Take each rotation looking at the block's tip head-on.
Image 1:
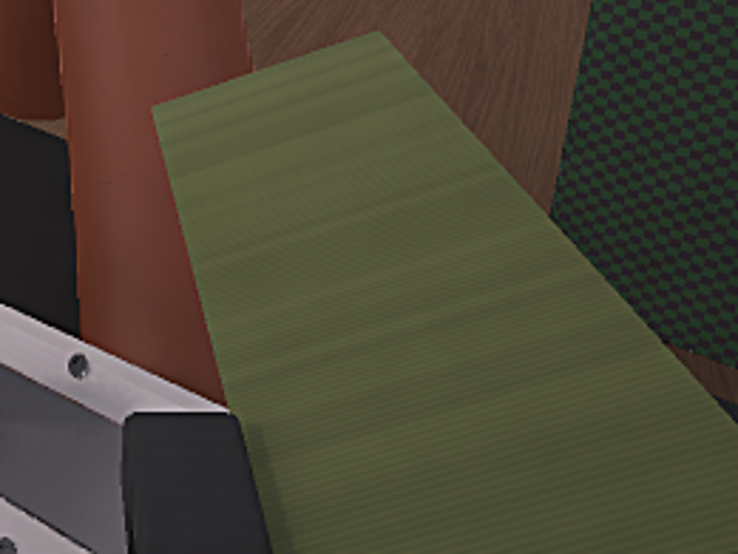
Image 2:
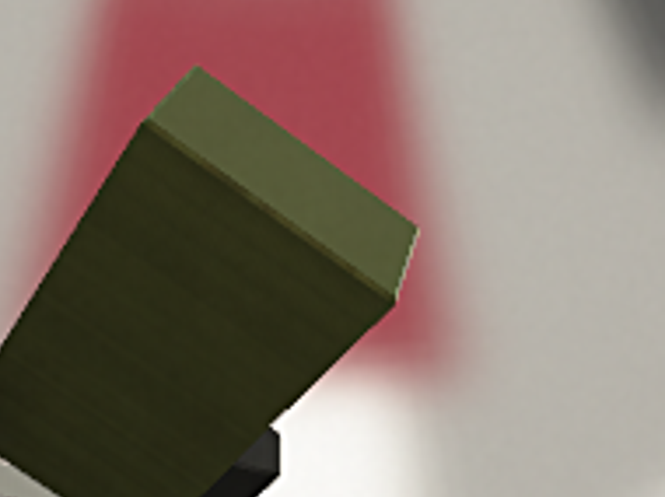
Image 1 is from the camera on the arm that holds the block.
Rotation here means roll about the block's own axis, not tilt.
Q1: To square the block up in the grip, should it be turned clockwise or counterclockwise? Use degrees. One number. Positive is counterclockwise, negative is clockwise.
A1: 21
